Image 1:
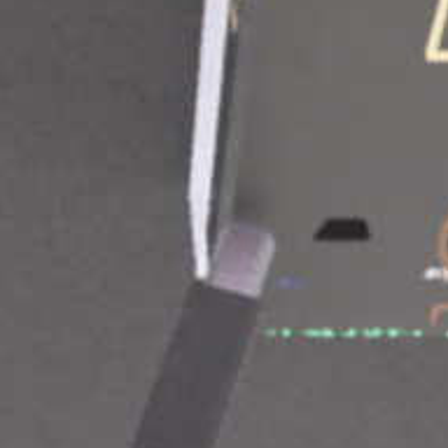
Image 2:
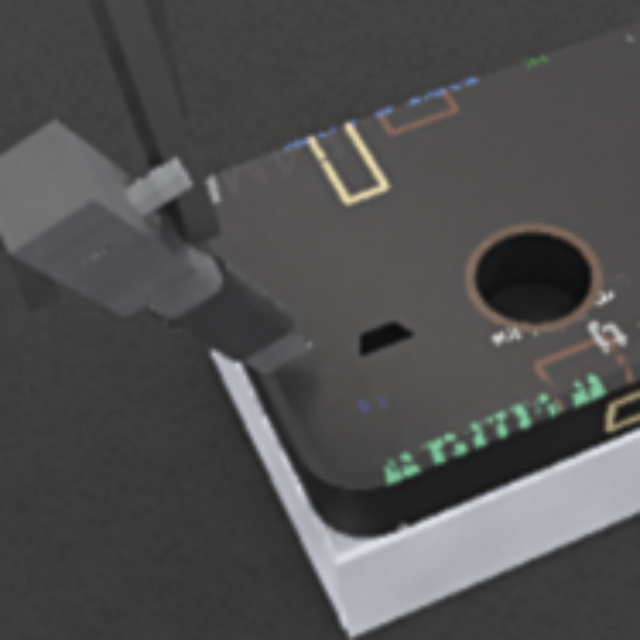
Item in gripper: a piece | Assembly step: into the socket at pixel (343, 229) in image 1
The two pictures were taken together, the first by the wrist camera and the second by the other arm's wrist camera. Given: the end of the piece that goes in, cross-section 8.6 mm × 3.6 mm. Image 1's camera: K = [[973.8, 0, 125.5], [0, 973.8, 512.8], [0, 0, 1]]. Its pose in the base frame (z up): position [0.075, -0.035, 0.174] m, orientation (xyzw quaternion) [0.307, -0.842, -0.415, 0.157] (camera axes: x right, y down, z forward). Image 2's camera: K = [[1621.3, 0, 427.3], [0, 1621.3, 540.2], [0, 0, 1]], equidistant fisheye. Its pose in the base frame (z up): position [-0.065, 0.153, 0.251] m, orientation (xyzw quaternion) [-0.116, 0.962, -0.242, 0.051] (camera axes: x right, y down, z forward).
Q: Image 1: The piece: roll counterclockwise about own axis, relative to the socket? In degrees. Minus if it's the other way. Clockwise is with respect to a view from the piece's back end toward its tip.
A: 0.2
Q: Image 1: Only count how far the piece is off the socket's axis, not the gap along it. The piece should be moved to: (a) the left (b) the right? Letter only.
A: b
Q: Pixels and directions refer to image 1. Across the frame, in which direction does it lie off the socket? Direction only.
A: left
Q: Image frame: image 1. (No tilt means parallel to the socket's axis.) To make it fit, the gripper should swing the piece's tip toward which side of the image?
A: Left
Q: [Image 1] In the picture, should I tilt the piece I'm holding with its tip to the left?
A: Yes
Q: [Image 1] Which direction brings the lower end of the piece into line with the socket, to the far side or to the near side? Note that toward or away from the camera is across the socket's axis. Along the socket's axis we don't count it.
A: Far side
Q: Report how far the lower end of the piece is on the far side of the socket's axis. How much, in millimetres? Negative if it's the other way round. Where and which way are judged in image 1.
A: -7
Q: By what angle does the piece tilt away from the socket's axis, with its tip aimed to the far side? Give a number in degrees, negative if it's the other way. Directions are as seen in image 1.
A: -10.5
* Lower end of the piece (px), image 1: (249, 231)
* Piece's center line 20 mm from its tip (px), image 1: (211, 339)
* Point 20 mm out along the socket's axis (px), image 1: (363, 315)
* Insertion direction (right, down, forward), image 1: [-0.01, -0.79, 0.61]
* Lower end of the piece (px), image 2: (284, 351)
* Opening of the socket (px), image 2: (382, 336)
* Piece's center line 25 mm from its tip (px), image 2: (230, 316)
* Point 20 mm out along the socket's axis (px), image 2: (373, 257)
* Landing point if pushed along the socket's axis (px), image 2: (286, 364)
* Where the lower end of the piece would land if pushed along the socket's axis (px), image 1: (247, 218)
